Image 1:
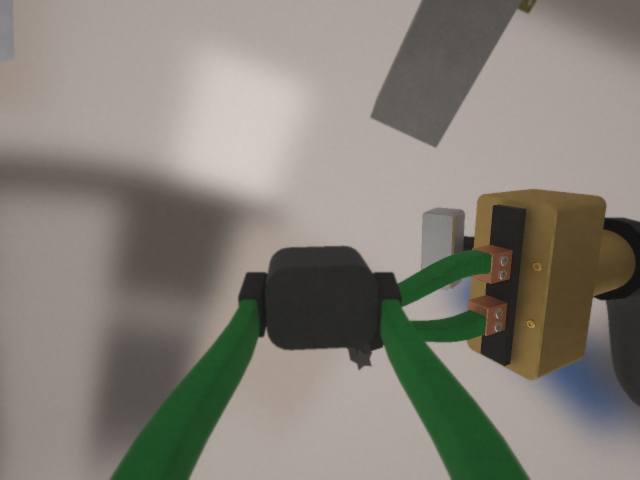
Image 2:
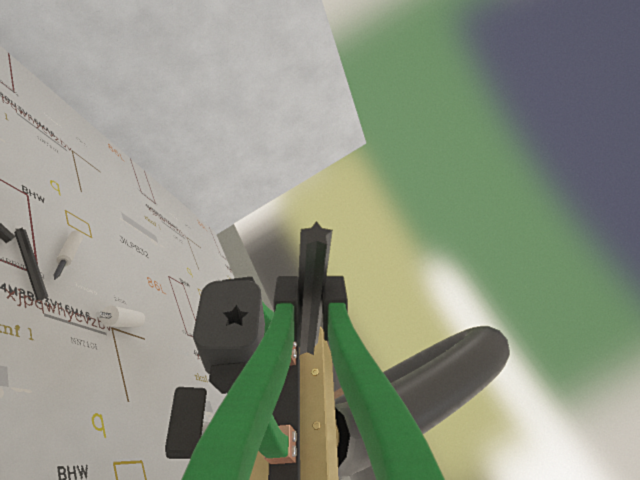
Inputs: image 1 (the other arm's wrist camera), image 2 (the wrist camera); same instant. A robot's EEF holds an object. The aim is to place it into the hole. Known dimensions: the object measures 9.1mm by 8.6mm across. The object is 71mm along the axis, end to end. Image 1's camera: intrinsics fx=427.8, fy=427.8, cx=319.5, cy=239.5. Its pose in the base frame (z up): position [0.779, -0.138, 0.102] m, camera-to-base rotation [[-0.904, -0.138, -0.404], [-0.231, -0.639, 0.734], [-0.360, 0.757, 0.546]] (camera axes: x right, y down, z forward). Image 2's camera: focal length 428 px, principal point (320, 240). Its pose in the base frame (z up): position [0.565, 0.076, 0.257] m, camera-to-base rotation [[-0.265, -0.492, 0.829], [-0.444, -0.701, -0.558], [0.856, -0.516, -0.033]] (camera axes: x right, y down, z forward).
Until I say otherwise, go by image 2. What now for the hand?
Swing the object's back end 2° away from the viewer, pivoting on its tip. Shift the object 28.0 mm to the left and 19.7 mm away from the viewer. Then slide it straight in.
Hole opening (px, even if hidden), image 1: (323, 289)
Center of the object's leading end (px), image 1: (362, 360)
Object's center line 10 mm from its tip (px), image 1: (359, 349)
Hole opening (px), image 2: (235, 316)
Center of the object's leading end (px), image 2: (306, 346)
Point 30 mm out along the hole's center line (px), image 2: (226, 273)
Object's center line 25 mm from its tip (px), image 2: (309, 315)
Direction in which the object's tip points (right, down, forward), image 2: [-0.06, 0.63, 0.77]
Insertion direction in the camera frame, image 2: [-0.03, 0.66, 0.75]
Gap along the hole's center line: 2.3 mm
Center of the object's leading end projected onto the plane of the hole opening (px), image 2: (306, 348)
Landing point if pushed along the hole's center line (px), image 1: (363, 362)
